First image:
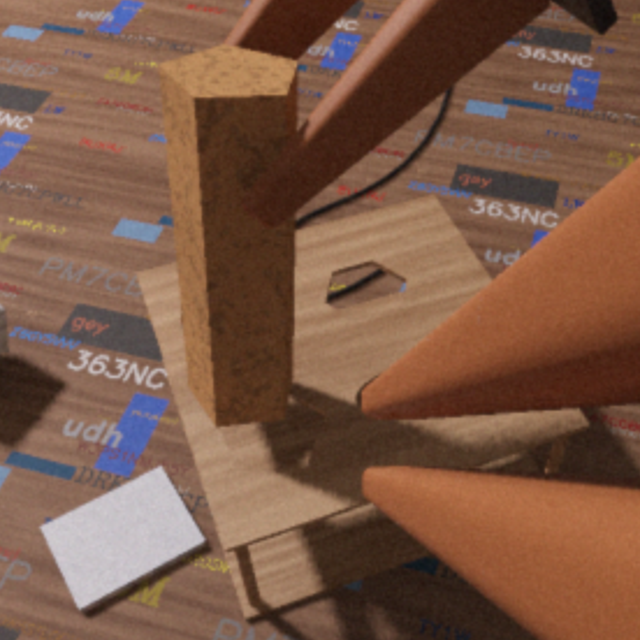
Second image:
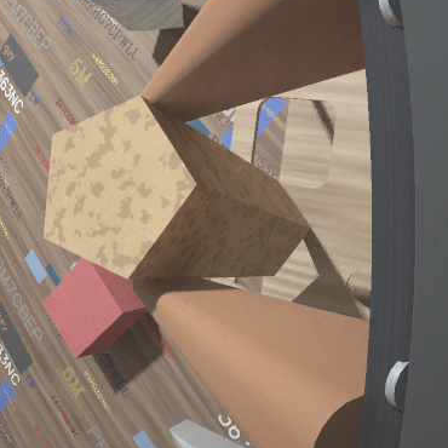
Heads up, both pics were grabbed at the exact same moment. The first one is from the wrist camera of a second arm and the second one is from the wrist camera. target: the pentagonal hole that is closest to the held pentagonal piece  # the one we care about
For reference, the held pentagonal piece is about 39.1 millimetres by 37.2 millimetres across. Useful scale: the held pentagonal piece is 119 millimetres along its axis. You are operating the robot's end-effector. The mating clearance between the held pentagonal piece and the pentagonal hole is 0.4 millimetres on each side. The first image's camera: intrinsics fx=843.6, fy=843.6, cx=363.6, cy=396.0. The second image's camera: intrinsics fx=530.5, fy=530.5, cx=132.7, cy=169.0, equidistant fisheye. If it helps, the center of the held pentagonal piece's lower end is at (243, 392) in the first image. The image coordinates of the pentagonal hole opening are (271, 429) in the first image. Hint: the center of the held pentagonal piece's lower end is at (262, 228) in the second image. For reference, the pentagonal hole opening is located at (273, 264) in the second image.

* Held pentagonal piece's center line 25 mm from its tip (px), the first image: (242, 339)
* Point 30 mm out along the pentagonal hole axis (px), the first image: (263, 378)
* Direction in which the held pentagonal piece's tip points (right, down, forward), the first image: [-0.07, 0.74, 0.67]
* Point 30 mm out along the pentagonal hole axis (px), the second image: (240, 273)
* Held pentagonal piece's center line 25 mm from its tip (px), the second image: (243, 223)
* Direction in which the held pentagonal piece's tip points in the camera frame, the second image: [0.50, 0.18, 0.85]
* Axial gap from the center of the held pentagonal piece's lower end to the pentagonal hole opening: 6.0 mm
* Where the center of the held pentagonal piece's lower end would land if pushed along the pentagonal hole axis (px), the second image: (268, 227)
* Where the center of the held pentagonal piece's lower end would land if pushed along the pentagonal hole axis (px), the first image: (245, 402)
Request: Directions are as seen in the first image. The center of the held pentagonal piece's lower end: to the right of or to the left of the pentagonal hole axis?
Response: Left
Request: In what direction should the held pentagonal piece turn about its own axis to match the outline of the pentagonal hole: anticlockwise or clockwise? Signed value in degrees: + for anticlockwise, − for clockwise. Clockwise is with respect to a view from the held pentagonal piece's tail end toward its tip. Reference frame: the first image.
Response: -10
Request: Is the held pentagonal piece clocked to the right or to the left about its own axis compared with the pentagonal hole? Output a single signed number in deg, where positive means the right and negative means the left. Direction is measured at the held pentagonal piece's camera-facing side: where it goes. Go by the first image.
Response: 10
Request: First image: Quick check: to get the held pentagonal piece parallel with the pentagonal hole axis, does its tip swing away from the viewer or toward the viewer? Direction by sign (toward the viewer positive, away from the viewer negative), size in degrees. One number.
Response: -10
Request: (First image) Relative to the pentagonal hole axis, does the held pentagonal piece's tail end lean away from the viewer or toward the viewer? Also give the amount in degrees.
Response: 10 deg away
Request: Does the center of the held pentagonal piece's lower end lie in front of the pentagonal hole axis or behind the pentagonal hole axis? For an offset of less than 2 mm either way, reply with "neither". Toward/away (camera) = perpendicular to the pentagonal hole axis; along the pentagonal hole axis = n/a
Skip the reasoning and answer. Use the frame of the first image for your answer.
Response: Behind
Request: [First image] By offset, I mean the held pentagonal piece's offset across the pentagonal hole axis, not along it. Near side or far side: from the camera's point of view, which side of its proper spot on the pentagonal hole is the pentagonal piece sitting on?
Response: Far side
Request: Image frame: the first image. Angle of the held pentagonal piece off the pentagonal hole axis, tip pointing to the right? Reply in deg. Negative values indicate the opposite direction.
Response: -6
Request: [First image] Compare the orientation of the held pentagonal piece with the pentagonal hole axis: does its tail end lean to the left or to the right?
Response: Right
